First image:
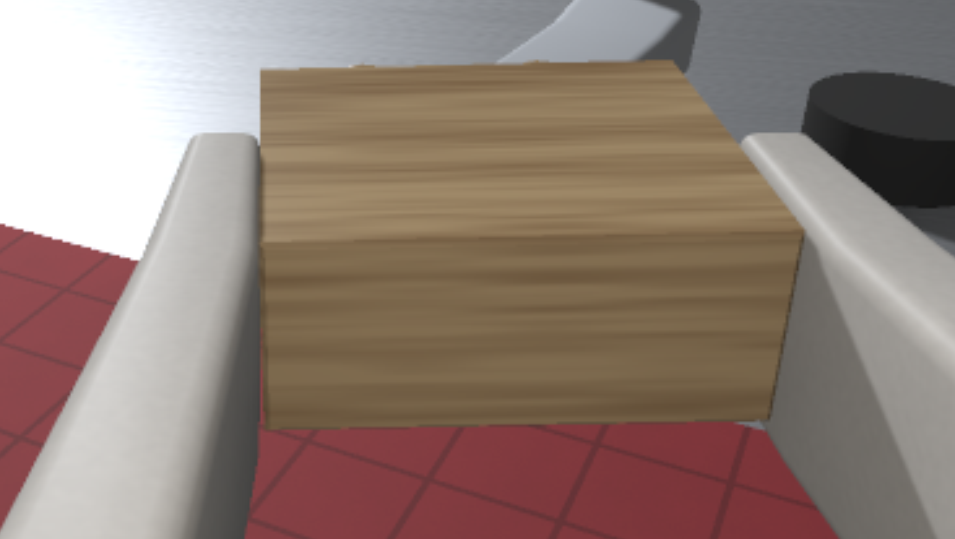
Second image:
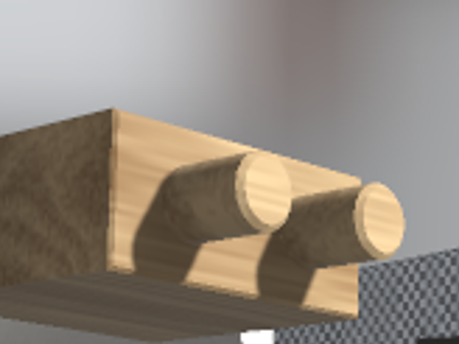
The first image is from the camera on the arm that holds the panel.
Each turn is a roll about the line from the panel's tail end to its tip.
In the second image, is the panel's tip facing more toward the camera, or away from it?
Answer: toward

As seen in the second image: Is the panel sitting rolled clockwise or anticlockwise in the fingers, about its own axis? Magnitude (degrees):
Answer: 1° clockwise
